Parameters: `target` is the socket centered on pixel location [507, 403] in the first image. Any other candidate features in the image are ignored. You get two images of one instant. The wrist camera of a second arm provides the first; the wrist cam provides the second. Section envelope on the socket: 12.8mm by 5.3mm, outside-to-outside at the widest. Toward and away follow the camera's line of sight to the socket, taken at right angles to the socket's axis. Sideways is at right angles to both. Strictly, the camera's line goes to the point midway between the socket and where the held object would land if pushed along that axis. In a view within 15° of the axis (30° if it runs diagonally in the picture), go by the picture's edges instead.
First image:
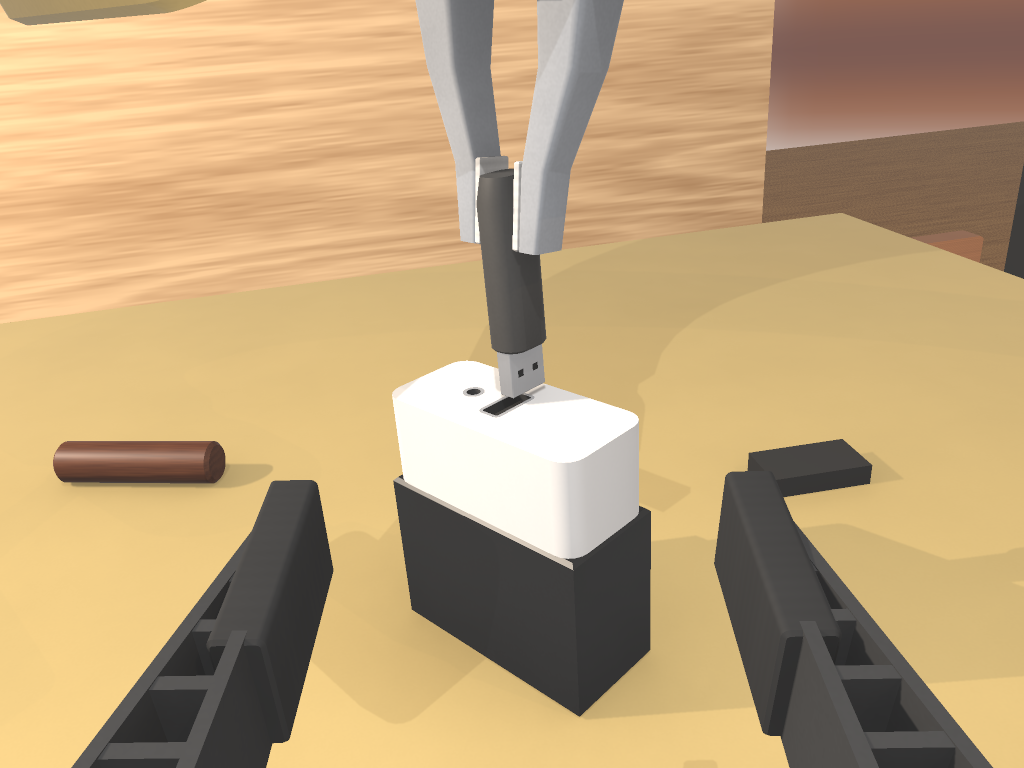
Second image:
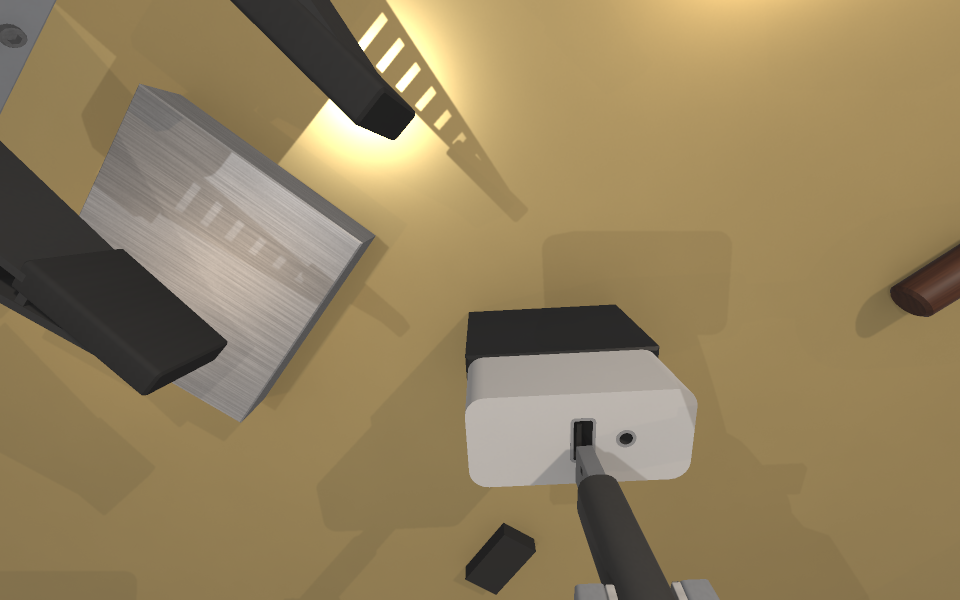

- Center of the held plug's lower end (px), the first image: (523, 388)
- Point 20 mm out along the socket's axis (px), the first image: (501, 329)
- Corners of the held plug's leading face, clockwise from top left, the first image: (500, 394), (532, 378), (545, 382), (513, 398)
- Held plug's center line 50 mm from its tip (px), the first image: (505, 190)
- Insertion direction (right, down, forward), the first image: [0.07, 0.91, 0.42]
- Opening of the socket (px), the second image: (582, 440)
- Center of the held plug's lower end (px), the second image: (583, 463)
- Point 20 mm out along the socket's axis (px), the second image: (604, 495)
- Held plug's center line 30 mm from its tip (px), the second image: (624, 562)
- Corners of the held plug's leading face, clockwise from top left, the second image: (575, 445), (592, 444), (591, 480), (575, 481)
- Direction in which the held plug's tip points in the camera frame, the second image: [-0.03, -0.30, 0.95]
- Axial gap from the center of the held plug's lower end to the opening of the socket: 2.0 mm
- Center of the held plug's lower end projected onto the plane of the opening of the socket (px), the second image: (581, 458)
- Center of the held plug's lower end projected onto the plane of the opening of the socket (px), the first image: (523, 395)

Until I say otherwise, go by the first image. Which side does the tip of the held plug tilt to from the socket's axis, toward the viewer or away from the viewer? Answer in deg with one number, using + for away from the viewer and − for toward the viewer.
-1

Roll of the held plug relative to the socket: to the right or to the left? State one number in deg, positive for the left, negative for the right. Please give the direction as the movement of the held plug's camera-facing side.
0

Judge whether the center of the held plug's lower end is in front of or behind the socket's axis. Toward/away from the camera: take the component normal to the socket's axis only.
Behind

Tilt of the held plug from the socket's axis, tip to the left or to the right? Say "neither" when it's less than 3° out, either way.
neither

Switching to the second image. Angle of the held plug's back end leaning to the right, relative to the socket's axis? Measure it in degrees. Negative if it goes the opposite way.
2

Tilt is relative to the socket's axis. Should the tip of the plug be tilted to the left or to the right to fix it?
The tip should be tilted to the right.
